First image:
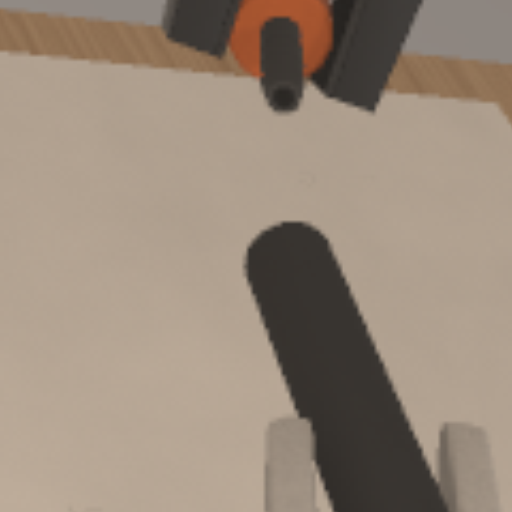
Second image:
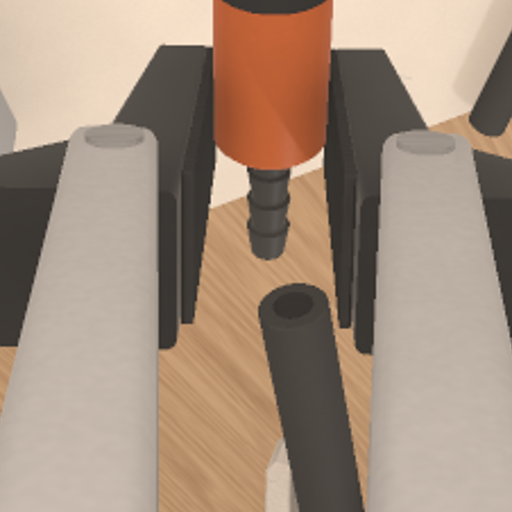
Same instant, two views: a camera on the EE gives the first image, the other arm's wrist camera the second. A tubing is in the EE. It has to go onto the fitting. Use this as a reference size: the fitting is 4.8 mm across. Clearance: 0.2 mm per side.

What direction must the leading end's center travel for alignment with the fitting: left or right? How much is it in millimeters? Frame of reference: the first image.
right, 0.4 mm
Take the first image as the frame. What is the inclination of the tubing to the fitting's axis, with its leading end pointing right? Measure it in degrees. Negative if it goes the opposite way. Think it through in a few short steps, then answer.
Leading end at x=287, y=259
30 mm back along its center line: x=356, y=428
If it were straight, that would be at x=296, y=432
The difference has a component of 60.8 px right
At about 11.18 px/mm, that's 60.8 / 11.18 = 5.4 mm
Its tail end leans asin(5.4 / 30) = 10° that way, so its leading end points left
Answer: -10
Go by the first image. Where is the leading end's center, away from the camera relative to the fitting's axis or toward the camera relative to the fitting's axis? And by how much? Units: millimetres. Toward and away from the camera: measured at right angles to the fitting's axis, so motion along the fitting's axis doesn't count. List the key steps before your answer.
The first image: leading end at x=287, y=259, fitting at x=283, y=97
The second image: leading end at x=293, y=305, fitting at x=267, y=249
Let g be the gap along the axis, d the offset away from the first image's camera, and s the offset to the right in the first image
s ≈ -0.4 mm
In the first image it looks 16.0 mm out along the axis: 0.43 g + 0.9 d = 16.0
In the second image it looks 7.0 mm out along the axis: 0.75 g - 0.61 d + 0.26 s = 7.0
Solving: g = 17.2 mm, d = 9.5 mm
Answer: away, 9.5 mm
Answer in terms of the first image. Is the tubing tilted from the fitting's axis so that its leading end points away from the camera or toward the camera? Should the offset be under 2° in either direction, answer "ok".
ok
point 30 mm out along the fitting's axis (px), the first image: x=291, y=240
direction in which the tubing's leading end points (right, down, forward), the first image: [-0.25, -0.62, 0.74]
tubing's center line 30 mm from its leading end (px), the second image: x=324, y=471
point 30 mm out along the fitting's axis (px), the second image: x=263, y=428
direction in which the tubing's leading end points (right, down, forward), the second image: [-0.16, -0.84, -0.51]
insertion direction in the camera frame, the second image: [0.01, -0.82, -0.57]
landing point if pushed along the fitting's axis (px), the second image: x=297, y=199
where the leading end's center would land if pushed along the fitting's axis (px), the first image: x=283, y=179
